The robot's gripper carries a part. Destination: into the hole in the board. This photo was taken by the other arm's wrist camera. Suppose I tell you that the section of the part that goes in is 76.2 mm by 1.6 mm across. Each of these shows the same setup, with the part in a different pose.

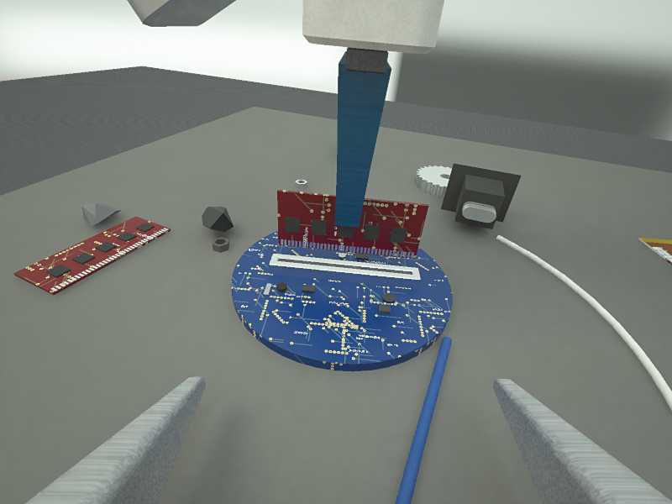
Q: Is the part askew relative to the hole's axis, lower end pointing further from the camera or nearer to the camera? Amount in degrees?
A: 0°
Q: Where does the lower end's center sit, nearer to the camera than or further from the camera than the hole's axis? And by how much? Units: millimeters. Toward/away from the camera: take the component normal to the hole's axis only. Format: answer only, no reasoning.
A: 0.0 mm
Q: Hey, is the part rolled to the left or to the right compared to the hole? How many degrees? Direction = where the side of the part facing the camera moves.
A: 0°
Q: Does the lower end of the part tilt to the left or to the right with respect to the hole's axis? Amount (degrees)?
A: 0°
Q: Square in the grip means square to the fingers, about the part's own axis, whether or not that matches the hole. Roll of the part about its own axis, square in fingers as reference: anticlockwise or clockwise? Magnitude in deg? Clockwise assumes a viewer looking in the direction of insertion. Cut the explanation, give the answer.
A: 0°
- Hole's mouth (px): [345, 265]
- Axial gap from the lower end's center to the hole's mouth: 10.1 mm

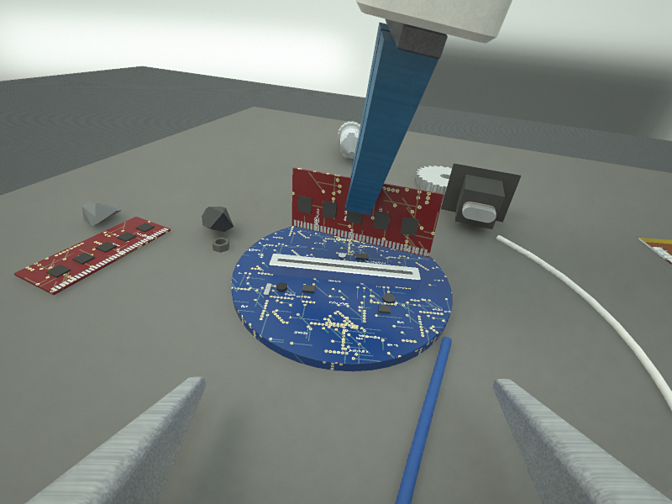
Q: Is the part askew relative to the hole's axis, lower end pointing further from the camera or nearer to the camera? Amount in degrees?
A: Nearer, 6°
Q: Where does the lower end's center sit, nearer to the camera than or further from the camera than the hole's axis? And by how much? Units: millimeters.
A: Nearer, 3.5 mm
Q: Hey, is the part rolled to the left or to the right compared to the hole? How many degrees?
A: Left, 18°
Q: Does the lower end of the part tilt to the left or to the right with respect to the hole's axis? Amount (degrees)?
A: Right, 1°
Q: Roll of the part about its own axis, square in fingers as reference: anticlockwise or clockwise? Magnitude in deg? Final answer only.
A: Clockwise, 17°
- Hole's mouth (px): [345, 265]
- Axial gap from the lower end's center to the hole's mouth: 20.2 mm

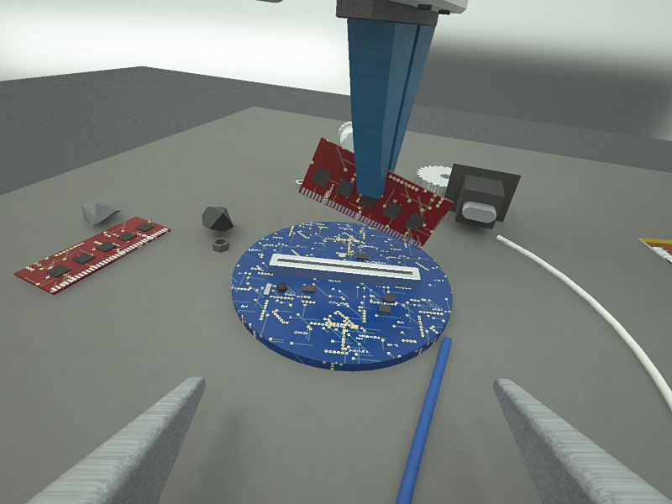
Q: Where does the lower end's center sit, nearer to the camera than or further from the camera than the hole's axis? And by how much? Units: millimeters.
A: Further, 12.0 mm
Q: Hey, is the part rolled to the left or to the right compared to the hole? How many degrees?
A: Left, 4°
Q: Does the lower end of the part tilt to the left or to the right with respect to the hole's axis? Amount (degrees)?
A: Left, 20°
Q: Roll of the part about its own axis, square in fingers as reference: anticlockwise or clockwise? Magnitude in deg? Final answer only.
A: Anticlockwise, 17°
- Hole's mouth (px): [345, 265]
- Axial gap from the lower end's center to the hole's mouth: 23.5 mm
